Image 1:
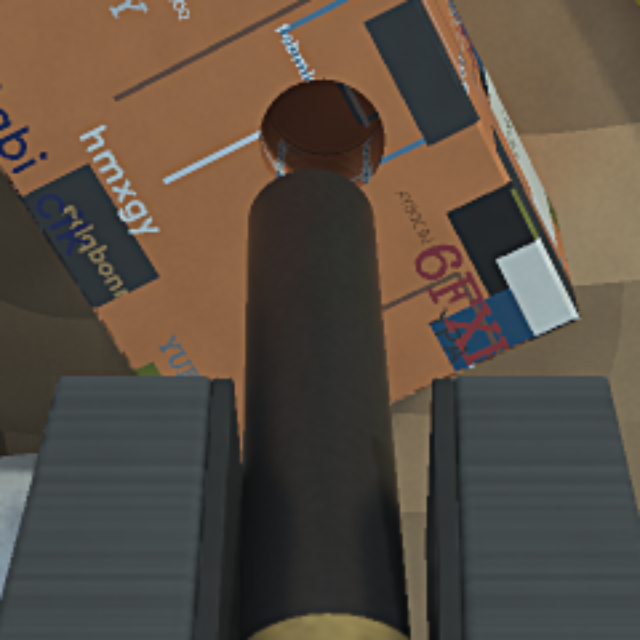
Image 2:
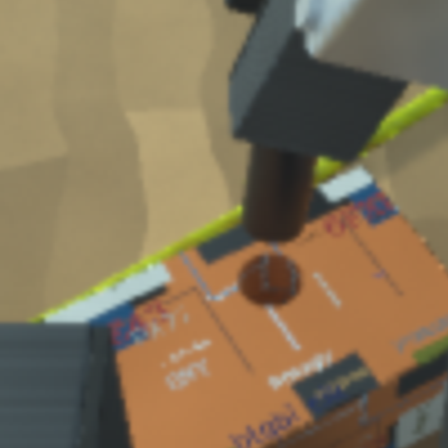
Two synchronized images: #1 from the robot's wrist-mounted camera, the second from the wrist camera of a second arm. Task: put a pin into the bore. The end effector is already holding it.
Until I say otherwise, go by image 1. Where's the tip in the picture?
(311, 225)

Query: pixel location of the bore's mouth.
(322, 140)

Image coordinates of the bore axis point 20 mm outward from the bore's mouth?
(315, 229)

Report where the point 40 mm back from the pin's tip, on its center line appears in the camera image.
(322, 562)

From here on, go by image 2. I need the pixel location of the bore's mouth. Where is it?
(270, 280)

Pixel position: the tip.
(272, 219)

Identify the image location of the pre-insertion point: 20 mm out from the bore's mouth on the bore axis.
(265, 203)

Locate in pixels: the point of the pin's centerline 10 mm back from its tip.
(280, 175)

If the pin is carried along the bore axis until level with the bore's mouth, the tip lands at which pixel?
(276, 281)

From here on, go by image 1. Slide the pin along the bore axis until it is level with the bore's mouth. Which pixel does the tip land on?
(317, 151)

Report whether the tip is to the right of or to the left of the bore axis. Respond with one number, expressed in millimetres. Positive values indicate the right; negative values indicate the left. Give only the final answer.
-0.3

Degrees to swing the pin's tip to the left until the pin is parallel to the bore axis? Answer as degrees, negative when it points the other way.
-3

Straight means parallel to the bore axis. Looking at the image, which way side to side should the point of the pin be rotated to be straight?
Right

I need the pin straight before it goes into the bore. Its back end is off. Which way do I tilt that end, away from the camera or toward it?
Toward the camera.

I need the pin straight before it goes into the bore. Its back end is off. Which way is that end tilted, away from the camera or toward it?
Away from the camera.

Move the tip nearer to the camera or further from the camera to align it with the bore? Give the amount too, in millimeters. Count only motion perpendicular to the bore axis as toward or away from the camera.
Nearer, 1.1 mm

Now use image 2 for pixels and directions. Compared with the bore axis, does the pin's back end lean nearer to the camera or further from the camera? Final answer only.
Further
